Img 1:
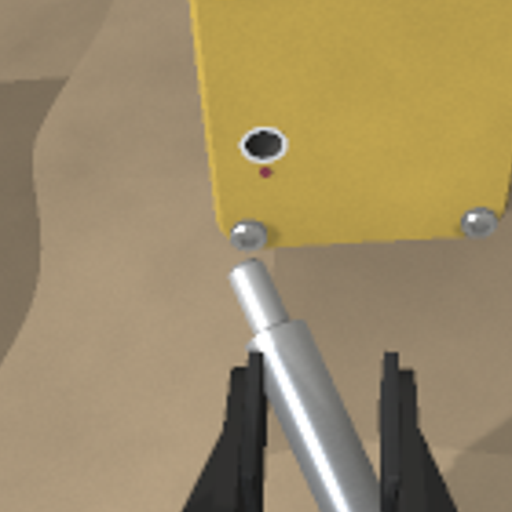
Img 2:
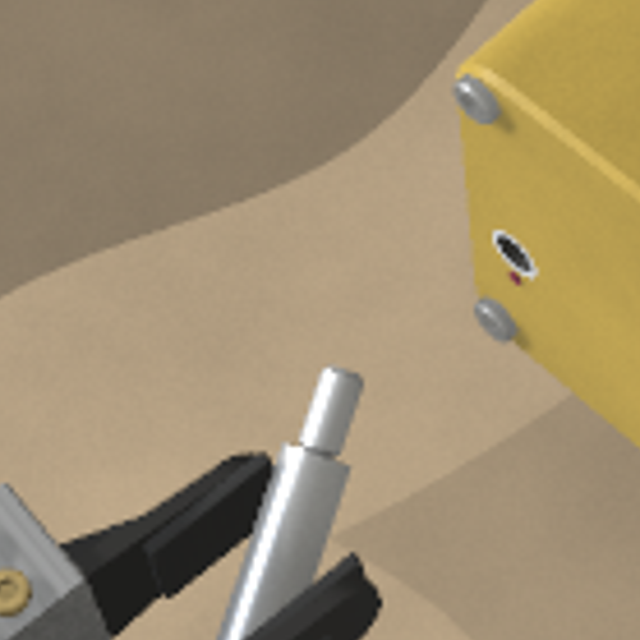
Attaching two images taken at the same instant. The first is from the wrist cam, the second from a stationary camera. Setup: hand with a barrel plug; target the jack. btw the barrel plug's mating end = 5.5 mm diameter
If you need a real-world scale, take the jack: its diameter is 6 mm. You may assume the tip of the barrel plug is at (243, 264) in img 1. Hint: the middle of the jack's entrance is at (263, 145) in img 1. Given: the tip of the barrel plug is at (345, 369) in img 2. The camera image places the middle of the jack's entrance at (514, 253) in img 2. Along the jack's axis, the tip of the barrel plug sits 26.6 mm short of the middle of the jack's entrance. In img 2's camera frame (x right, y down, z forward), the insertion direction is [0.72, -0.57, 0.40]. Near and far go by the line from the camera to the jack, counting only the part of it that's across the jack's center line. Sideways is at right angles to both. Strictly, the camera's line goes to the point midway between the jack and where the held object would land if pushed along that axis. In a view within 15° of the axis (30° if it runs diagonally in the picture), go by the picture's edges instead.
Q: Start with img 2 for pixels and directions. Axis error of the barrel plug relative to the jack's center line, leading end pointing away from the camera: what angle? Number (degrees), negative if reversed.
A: -17
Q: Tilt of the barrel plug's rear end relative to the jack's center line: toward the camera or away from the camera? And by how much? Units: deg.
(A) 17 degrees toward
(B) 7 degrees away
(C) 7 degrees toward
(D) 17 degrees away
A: D
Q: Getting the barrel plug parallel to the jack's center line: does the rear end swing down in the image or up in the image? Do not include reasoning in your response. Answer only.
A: up
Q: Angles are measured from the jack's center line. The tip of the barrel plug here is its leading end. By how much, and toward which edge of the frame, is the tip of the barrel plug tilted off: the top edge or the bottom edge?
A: 29° toward the top edge
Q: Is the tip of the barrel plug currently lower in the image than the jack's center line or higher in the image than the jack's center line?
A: higher
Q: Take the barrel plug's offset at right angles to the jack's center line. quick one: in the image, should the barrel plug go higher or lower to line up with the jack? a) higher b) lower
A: b
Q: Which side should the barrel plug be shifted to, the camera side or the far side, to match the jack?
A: The camera side, 1.4 mm.
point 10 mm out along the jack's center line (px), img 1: (266, 185)
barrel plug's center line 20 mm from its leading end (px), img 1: (301, 391)
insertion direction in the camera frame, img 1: [-0.09, -0.84, 0.53]
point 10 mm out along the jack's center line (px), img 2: (459, 304)
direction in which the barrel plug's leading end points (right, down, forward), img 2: [0.33, -0.93, 0.18]
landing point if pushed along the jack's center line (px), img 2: (492, 235)
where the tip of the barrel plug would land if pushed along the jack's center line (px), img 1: (239, 145)
